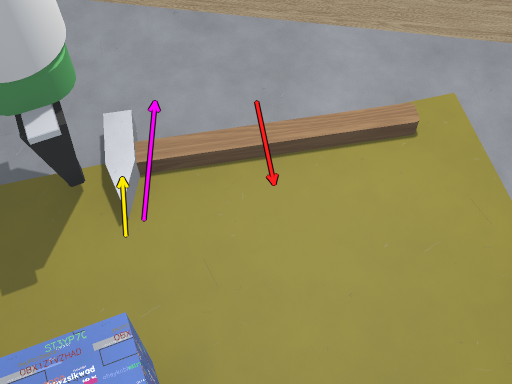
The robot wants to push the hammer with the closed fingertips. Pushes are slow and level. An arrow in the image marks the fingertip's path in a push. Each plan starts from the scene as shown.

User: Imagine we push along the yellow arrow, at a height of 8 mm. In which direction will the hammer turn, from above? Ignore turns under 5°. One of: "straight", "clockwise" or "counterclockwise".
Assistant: clockwise

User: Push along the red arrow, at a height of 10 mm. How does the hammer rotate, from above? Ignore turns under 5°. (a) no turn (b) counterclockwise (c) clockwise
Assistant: c
